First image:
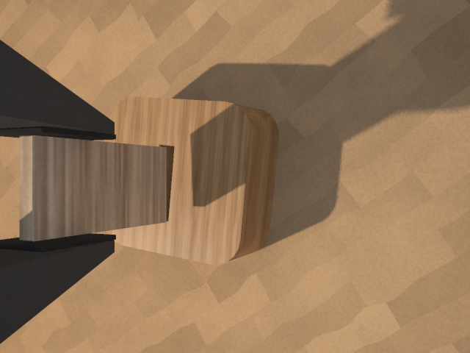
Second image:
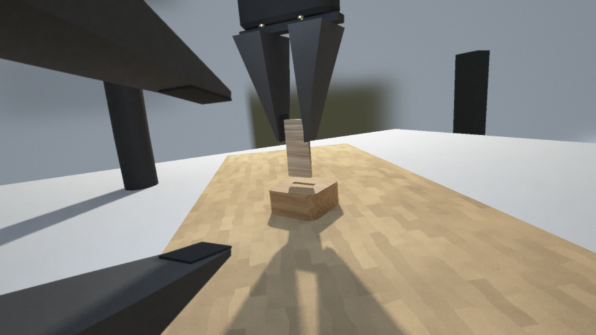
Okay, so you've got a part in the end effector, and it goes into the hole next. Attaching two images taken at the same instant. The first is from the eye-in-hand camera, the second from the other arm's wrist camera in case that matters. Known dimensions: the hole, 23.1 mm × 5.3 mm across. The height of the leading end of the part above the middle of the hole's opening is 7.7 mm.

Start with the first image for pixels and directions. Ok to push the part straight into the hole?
Not yet. Roll the part 6° clockwise, as seen from its tail end. Shift the part 1 mm up in the image and 4 mm farther from the camera. Then push it straight in.
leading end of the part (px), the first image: (161, 184)
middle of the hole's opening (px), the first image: (163, 182)
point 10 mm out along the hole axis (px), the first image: (144, 183)
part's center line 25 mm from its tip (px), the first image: (105, 186)
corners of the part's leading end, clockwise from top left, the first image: (155, 147), (166, 147), (166, 222), (155, 221)
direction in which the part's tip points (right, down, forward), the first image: [0.43, 0.00, 0.90]
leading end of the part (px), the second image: (300, 176)
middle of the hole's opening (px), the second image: (303, 183)
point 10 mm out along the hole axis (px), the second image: (302, 172)
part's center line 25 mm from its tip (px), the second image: (298, 148)
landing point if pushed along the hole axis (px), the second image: (301, 184)
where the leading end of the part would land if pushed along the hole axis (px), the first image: (175, 183)
